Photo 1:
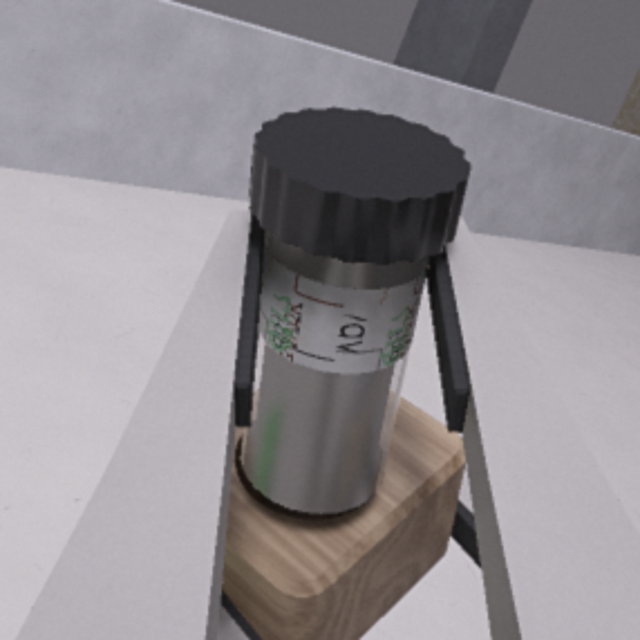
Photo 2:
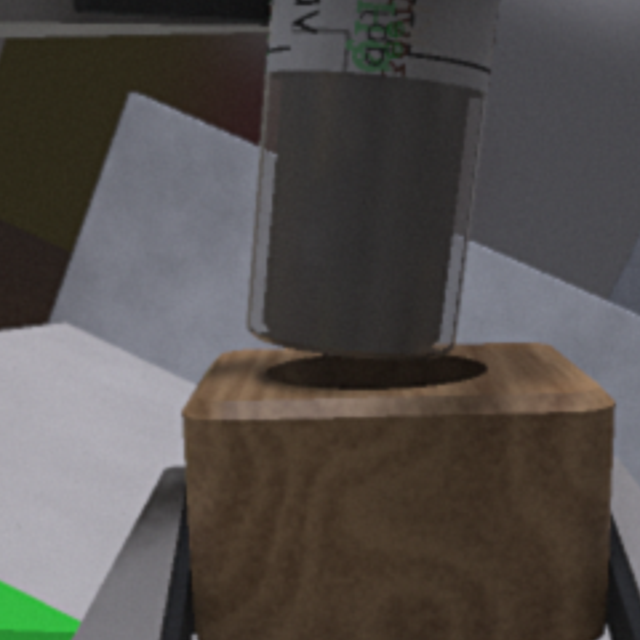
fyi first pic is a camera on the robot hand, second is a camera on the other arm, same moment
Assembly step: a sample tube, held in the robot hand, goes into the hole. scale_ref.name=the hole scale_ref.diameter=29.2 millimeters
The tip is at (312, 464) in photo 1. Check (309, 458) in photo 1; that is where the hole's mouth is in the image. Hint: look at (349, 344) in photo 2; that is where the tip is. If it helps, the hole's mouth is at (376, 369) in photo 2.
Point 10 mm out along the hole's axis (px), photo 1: (312, 421)
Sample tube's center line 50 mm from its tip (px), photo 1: (349, 229)
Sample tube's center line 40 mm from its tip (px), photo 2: (383, 10)
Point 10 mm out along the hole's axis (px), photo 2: (375, 292)
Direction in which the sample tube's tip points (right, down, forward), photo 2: [-0.09, 0.96, 0.25]
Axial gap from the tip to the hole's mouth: 3.9 mm
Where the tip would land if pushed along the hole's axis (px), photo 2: (350, 374)
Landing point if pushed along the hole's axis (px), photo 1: (310, 478)
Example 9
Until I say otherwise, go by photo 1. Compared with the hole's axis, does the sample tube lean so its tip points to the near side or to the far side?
Near side
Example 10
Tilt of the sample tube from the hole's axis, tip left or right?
Left
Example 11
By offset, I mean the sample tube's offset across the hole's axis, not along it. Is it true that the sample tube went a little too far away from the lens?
No
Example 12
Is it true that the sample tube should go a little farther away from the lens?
Yes
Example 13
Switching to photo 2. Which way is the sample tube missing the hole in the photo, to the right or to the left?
It's missing it to the left.
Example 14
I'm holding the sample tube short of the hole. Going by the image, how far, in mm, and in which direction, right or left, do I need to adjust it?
3.4 mm, right
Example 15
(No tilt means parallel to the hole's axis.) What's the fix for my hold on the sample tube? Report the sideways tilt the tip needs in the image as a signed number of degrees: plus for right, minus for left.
7°
